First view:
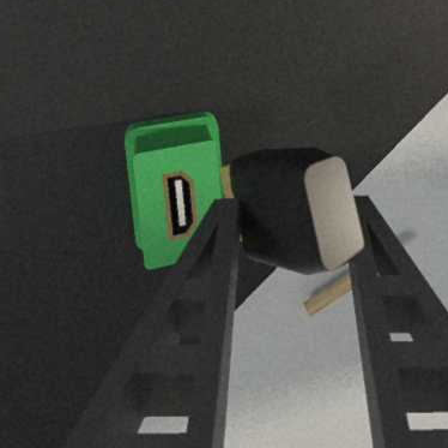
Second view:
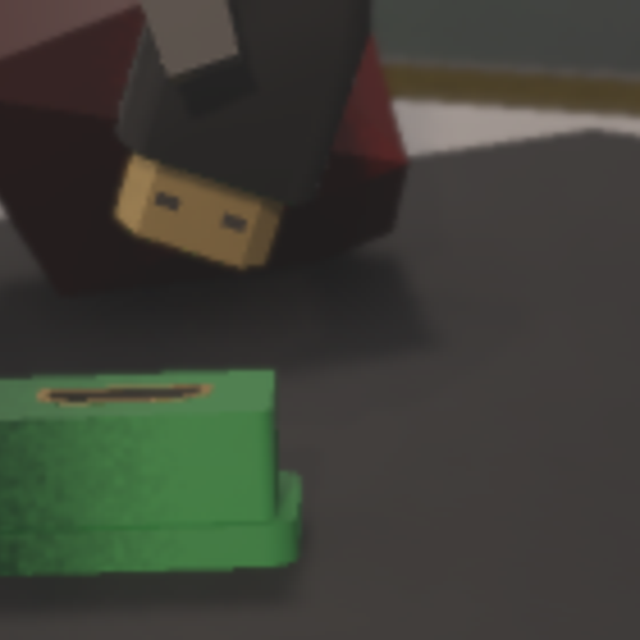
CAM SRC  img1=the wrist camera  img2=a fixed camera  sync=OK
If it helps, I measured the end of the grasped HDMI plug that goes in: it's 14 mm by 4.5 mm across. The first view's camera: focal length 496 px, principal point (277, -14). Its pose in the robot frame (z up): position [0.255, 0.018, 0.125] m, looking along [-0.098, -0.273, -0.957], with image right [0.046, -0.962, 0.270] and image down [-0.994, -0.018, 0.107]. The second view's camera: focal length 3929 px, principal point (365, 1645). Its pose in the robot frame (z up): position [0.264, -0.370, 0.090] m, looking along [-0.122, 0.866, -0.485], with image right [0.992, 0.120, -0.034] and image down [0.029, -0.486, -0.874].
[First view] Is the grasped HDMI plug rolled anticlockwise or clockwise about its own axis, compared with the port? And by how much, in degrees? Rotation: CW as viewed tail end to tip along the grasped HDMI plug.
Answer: 0°
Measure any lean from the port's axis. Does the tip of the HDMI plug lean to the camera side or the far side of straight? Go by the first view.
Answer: It leans to the far side, by 18°.
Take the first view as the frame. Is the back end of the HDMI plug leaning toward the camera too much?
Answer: Yes
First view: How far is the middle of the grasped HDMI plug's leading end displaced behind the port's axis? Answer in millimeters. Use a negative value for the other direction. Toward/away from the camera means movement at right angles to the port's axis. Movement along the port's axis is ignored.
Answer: -6.0
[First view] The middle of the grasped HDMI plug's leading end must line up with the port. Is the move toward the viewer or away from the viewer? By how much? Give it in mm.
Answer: 6.0 mm away
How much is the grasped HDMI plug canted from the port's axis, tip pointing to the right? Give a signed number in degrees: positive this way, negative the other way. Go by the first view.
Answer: -24
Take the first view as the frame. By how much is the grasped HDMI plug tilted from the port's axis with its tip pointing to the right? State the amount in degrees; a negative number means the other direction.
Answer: -24
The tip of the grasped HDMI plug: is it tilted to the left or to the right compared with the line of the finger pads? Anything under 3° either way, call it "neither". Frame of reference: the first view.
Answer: left
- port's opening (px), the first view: (180, 204)
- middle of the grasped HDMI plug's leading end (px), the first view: (235, 199)
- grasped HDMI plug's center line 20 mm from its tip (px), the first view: (291, 206)
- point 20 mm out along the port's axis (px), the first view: (189, 259)
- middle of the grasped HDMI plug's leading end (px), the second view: (190, 239)
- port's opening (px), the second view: (123, 395)
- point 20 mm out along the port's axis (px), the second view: (110, 172)
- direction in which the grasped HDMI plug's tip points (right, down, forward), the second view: [-0.31, 0.59, 0.74]
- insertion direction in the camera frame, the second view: [0.03, 0.87, 0.49]
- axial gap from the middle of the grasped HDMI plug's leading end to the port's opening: 15.5 mm
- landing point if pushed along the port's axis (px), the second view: (199, 415)
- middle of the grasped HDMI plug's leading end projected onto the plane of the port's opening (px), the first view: (222, 165)
